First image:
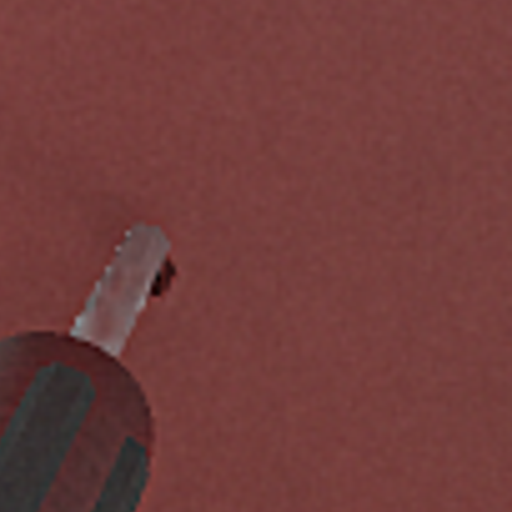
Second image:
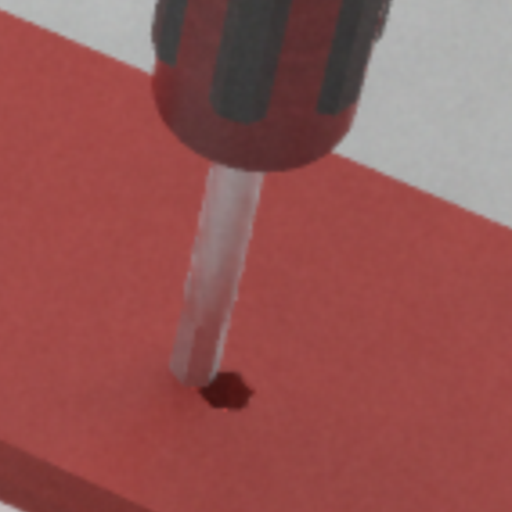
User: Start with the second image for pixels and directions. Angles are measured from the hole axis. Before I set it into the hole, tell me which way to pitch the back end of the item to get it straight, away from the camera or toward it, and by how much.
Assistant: Away from the camera by 12°
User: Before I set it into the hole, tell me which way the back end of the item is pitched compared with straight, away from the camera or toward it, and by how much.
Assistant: Toward the camera by 12°
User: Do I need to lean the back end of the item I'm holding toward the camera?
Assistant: No.
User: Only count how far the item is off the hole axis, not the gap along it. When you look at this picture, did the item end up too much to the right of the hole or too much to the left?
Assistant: left
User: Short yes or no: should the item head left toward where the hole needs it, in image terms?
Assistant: No
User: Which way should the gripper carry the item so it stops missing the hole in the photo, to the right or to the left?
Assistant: It should carry it to the right.
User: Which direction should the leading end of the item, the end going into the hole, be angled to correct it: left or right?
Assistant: left
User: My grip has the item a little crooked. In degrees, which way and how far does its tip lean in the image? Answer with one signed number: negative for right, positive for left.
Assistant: -2°
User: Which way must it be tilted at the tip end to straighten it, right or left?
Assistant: left
